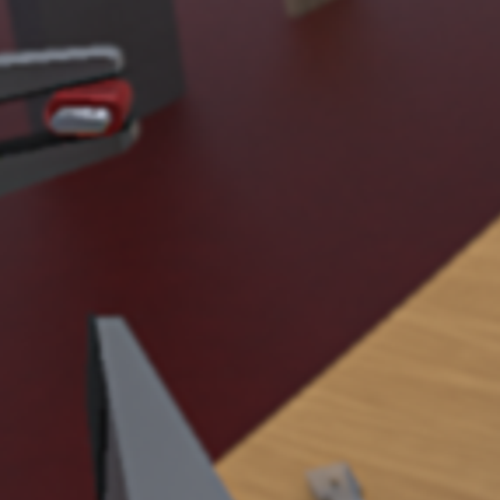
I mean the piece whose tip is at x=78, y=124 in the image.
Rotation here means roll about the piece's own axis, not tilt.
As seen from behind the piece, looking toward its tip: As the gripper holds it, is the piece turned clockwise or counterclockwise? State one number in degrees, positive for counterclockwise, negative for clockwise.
14
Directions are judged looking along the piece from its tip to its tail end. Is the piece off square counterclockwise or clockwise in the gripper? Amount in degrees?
Clockwise, 14 deg
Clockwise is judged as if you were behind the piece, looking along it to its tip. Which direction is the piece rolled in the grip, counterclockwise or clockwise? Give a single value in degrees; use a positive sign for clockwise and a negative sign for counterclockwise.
-14
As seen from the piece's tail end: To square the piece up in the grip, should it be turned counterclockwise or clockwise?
Clockwise
